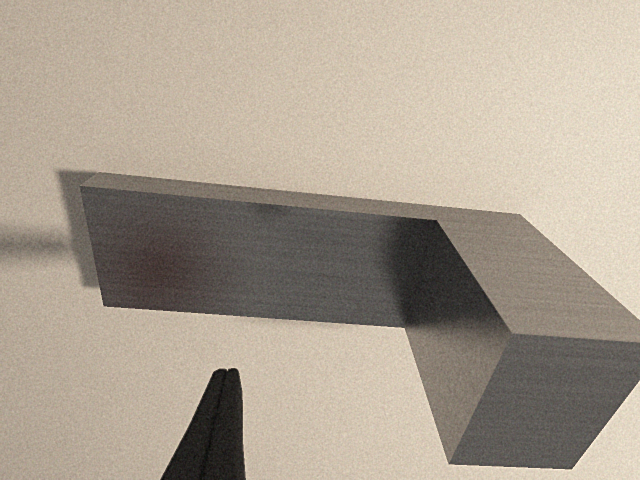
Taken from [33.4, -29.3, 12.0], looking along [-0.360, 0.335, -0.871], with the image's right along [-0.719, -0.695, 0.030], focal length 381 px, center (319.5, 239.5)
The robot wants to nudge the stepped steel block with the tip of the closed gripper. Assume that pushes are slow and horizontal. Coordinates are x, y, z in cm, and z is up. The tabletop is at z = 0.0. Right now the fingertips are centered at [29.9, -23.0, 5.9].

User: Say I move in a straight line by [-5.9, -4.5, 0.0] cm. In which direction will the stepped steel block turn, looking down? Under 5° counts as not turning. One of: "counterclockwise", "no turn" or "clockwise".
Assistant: no turn

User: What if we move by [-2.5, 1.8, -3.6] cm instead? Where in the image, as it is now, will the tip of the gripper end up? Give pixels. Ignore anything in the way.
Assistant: [274, 355]

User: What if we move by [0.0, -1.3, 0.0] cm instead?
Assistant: [265, 348]
